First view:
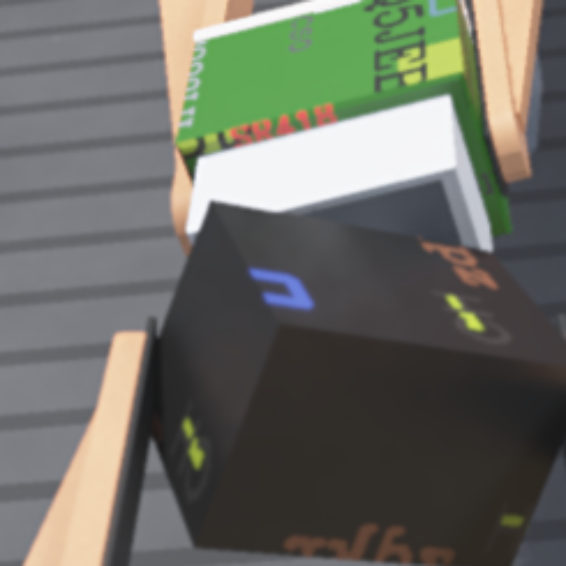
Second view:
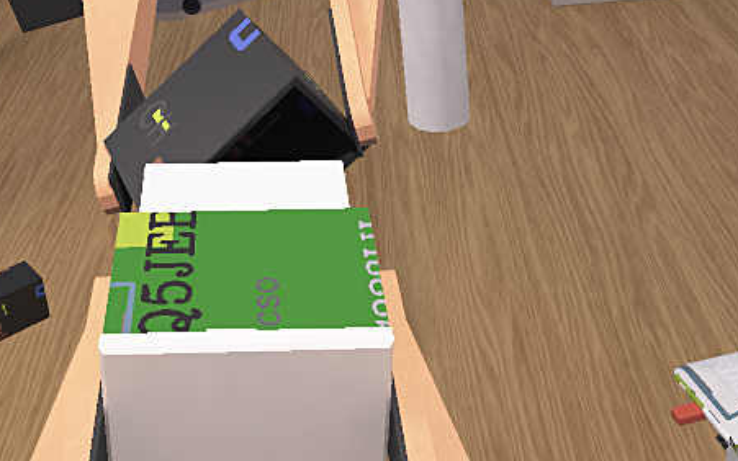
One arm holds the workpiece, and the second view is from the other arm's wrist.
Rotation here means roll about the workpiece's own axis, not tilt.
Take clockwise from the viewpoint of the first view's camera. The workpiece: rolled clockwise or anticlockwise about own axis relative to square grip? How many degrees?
clockwise, 21 degrees

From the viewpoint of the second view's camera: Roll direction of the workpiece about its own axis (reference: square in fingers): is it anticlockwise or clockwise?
anticlockwise

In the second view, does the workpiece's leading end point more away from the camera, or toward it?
toward

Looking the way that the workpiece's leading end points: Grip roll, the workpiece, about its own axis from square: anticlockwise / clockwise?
clockwise

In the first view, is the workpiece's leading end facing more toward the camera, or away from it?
away
